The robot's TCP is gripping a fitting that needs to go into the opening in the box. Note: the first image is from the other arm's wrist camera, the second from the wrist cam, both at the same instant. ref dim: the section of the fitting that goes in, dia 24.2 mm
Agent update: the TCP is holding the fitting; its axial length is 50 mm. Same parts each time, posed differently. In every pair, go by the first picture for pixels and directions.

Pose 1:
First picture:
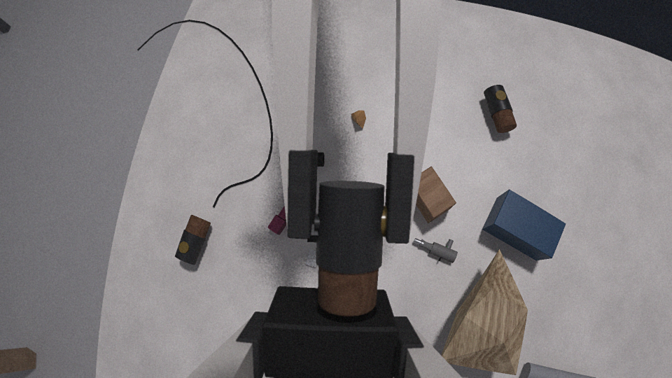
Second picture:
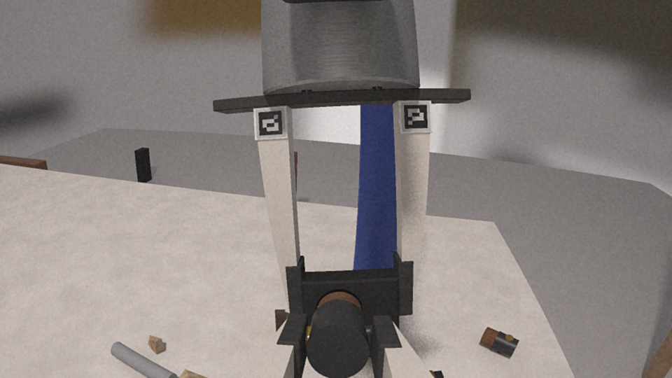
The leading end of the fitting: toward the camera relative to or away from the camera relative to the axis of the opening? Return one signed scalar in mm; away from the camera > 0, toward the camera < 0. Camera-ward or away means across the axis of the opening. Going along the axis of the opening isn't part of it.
0.0
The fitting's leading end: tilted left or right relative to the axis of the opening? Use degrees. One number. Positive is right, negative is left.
0
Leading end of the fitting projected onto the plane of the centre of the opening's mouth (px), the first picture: (346, 308)
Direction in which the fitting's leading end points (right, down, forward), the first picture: [-0.03, 0.99, 0.13]
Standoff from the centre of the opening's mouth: 2.4 mm

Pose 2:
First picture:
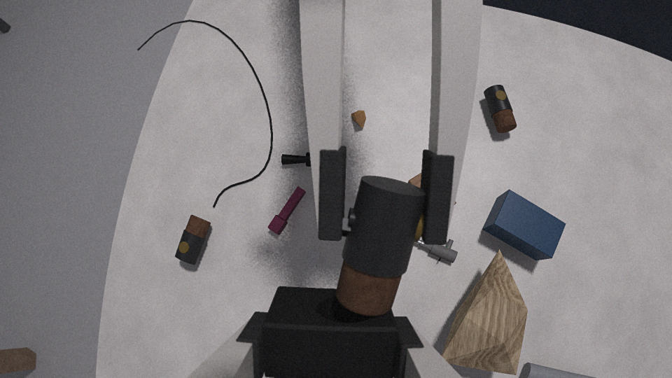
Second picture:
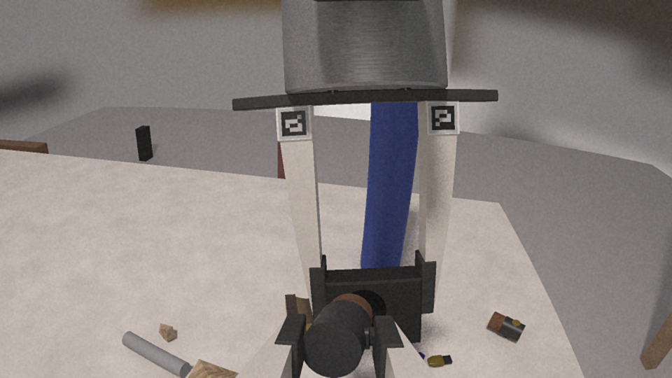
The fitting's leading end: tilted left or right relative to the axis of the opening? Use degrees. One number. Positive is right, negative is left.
-10
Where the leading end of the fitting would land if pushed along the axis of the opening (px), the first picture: (363, 309)
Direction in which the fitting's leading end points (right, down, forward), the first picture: [-0.20, 0.95, 0.23]
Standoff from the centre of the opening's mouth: 4.4 mm

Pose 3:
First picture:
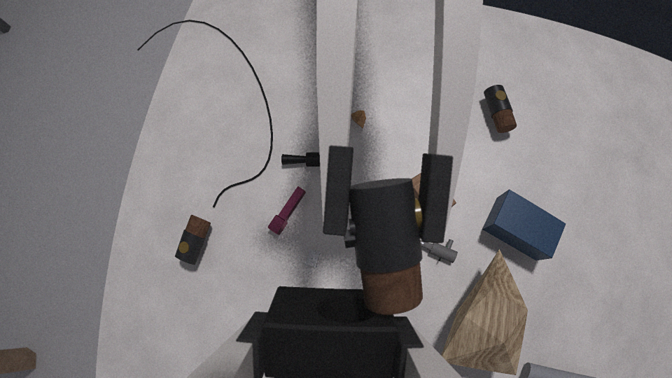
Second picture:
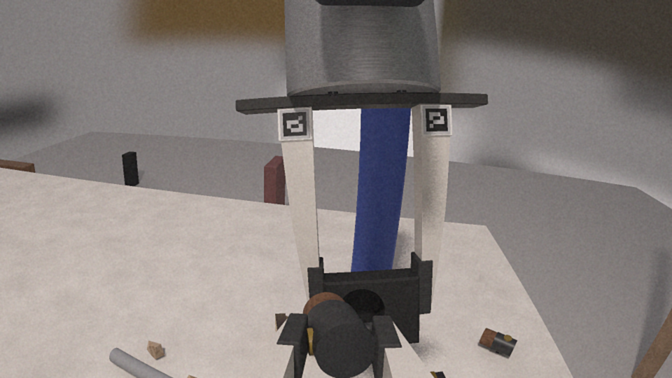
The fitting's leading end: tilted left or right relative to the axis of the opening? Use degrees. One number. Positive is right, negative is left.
10
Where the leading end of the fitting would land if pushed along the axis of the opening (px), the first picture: (393, 310)
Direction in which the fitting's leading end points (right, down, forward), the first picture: [0.14, 0.98, 0.11]
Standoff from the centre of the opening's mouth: 4.0 mm

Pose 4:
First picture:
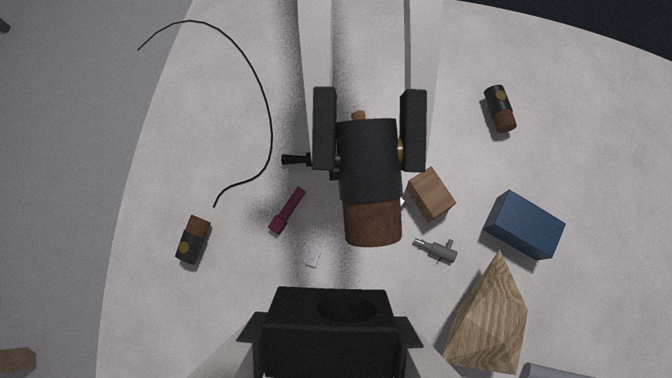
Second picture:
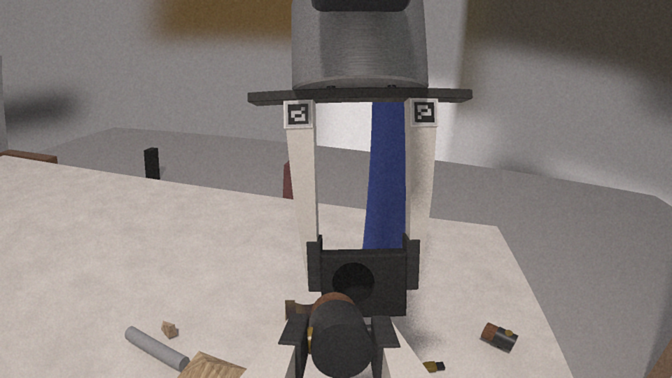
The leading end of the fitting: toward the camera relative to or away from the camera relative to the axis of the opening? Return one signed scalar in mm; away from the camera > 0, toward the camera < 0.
10.8
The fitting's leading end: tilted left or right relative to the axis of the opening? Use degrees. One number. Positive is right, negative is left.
6
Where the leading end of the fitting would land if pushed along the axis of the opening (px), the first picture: (369, 299)
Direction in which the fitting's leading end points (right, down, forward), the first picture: [0.08, 0.99, 0.12]
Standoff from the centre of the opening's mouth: 27.7 mm

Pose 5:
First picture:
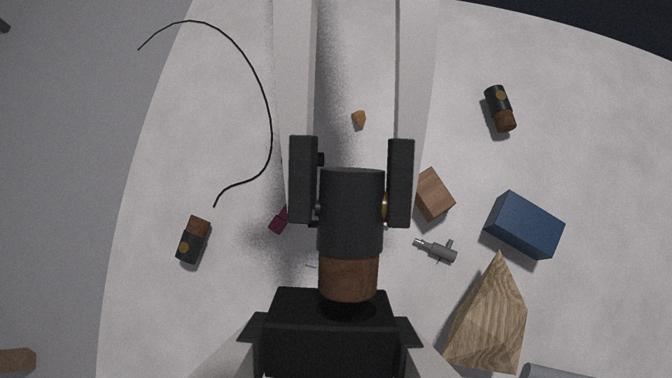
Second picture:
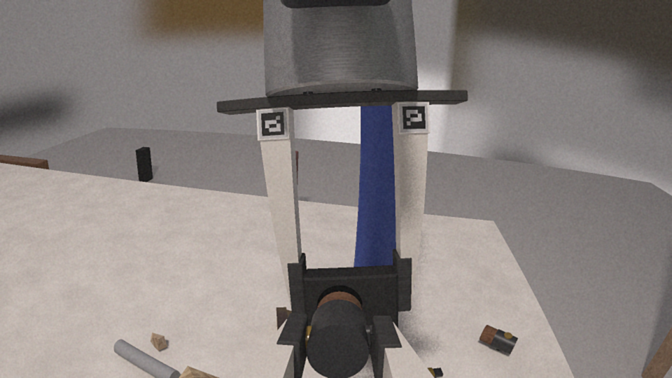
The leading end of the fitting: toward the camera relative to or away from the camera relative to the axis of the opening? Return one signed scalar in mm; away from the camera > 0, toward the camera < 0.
0.5
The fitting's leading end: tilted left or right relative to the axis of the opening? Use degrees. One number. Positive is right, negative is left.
0
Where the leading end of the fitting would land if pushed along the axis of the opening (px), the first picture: (346, 308)
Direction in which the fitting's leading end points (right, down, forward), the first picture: [-0.04, 0.99, 0.13]
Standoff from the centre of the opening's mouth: 8.0 mm

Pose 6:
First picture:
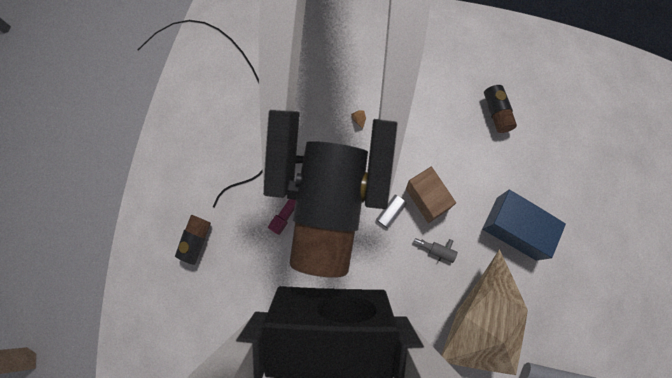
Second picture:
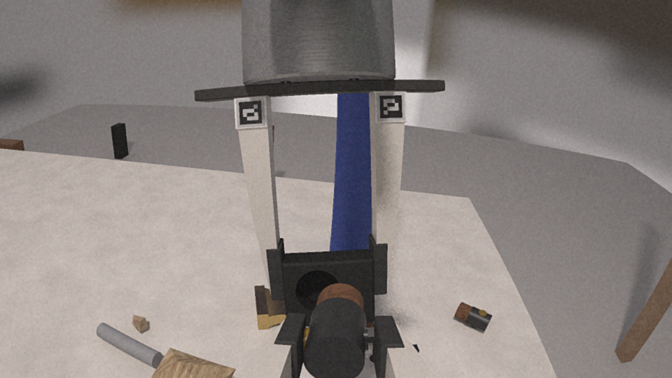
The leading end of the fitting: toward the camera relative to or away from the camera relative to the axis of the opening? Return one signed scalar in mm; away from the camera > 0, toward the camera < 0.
0.7
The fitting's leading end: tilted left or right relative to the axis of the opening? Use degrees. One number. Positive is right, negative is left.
-7
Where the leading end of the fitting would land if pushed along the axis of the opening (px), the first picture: (317, 306)
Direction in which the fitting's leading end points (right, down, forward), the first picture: [-0.15, 0.99, 0.01]
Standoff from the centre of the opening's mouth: 16.9 mm
